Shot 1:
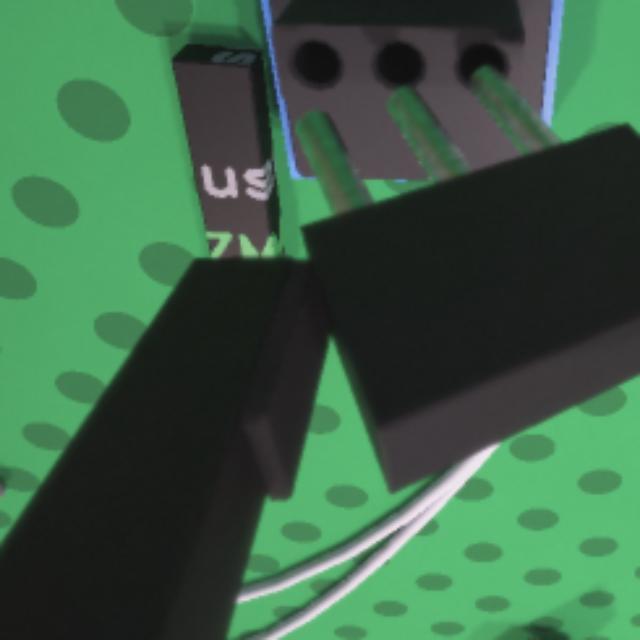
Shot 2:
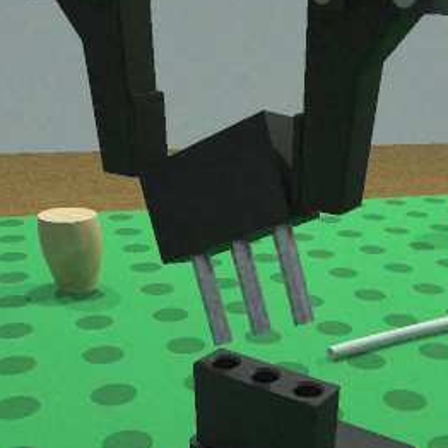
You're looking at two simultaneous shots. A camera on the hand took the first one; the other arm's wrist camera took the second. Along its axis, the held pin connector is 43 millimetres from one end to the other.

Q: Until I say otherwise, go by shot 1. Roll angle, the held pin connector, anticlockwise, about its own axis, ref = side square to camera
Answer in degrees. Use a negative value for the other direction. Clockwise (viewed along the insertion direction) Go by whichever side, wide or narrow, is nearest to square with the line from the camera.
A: -23.6
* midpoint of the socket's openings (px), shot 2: (264, 374)
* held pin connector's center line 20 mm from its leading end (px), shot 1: (469, 201)

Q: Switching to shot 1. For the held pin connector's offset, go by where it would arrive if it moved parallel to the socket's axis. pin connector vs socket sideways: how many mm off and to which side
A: 2 mm, right

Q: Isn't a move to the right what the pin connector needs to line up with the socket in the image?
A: No
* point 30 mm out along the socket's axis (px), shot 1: (372, 178)
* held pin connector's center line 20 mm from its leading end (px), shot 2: (240, 248)

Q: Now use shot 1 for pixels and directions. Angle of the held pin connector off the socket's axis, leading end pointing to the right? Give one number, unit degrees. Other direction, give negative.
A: -27.8

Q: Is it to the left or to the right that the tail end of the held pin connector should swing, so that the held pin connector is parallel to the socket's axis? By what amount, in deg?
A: left, 27.8 degrees
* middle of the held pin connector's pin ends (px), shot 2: (262, 334)

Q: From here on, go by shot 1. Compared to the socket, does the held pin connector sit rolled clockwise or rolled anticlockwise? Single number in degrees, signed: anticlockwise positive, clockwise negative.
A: 2.4

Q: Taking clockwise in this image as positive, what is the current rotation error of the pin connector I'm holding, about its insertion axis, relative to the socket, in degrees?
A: -2.4°
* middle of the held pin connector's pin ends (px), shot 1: (403, 101)
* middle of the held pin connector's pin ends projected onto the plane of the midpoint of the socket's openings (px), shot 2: (262, 371)

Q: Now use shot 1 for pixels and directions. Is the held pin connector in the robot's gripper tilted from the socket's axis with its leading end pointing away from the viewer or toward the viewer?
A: toward

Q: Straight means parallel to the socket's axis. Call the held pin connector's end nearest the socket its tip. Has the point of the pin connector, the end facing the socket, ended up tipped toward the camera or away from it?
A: Toward the camera
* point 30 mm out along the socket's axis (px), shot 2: (266, 251)
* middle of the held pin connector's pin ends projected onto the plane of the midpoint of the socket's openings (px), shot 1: (409, 72)
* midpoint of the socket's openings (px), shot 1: (399, 65)

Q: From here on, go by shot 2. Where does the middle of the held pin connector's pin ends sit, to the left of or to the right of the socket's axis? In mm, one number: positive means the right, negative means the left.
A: -1

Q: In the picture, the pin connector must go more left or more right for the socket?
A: More right
